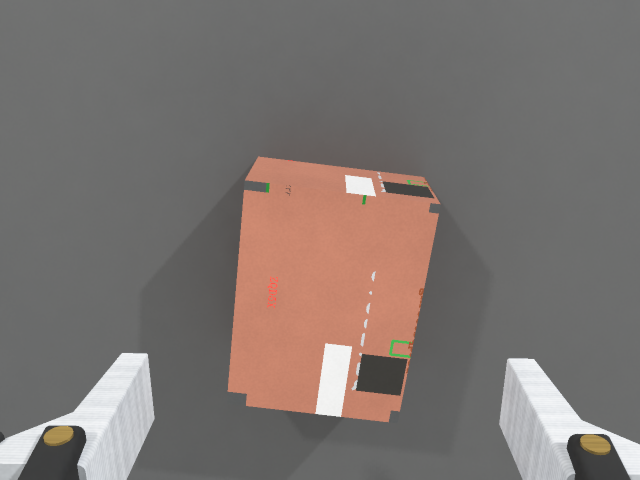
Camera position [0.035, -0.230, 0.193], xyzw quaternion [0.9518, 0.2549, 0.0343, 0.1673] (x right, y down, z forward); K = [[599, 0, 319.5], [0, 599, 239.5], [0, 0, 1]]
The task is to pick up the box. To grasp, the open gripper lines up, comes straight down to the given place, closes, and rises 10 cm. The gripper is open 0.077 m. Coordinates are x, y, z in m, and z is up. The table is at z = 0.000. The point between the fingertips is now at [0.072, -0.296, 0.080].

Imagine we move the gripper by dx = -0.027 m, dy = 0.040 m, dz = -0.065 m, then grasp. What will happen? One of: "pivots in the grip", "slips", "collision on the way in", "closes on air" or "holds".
closes on air
